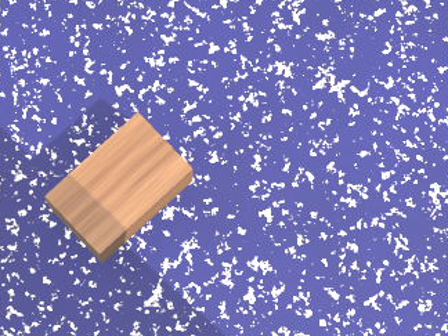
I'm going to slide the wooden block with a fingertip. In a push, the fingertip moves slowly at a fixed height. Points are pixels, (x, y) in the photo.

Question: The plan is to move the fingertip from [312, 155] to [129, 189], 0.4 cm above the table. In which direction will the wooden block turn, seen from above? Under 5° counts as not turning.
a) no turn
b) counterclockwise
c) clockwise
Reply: a
